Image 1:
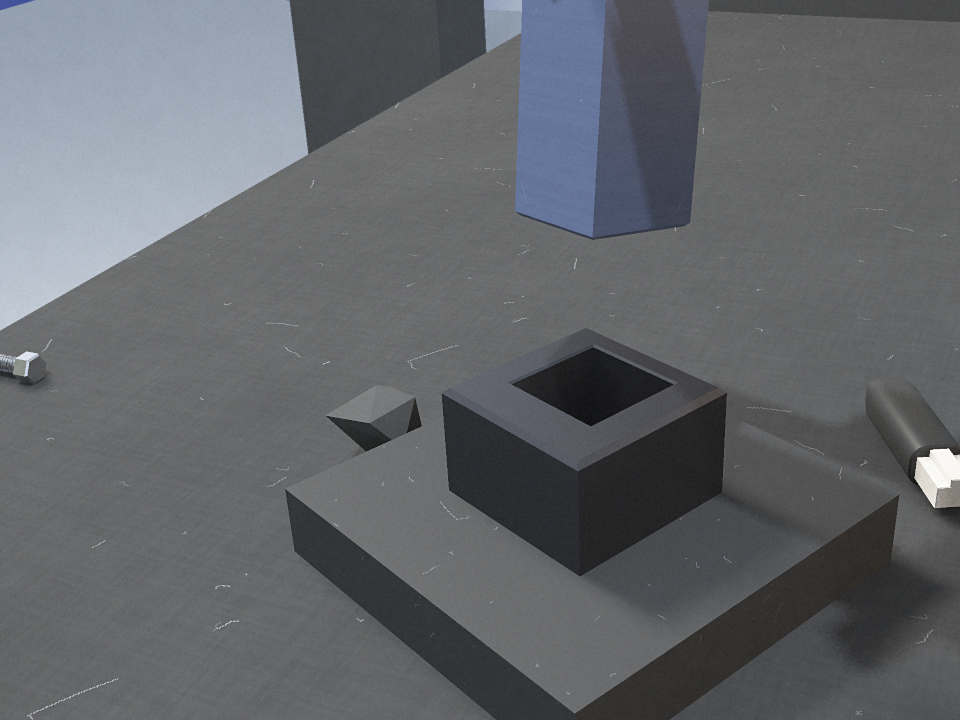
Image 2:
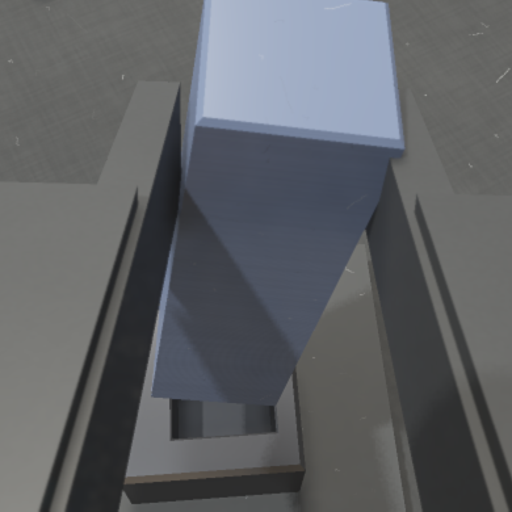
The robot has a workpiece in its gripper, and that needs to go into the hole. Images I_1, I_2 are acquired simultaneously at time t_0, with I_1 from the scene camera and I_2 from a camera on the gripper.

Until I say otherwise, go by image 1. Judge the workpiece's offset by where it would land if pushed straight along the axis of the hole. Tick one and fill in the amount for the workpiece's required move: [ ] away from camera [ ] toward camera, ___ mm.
Away from camera, 3.4 mm
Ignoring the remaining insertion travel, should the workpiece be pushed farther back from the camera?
Yes.
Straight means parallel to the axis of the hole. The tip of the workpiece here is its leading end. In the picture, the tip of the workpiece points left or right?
left
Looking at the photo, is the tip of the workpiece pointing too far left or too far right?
It's pointing too far left.
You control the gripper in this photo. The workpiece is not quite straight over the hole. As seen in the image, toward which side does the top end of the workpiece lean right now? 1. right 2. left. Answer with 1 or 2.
1
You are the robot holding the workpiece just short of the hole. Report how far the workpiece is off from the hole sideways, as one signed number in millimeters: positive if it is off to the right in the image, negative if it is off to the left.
+2.4 mm
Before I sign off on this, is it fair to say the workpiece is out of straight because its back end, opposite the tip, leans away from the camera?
Yes
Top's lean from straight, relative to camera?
8° away from the camera.
